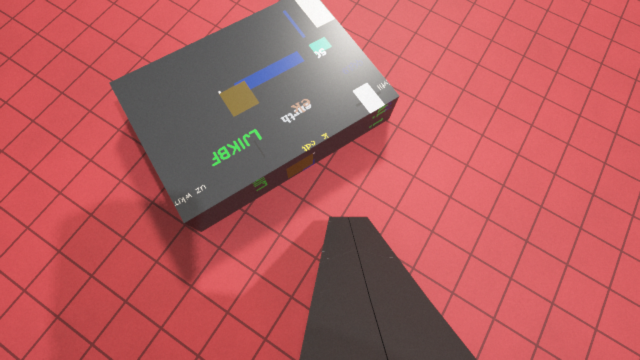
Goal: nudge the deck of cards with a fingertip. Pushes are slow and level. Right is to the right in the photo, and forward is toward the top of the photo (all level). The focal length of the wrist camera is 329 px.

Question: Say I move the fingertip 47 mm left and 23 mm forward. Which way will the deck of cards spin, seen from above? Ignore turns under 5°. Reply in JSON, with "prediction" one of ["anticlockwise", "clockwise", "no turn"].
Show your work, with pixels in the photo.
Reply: The push goes from (347, 232) to (212, 167).
In the photo, it goes mostly left.
The center of mass is at (258, 102).
The push's line passes below the center of mass.
Pushing left, below the center of mass, turns it clockwise.
Answer: {"prediction": "clockwise"}
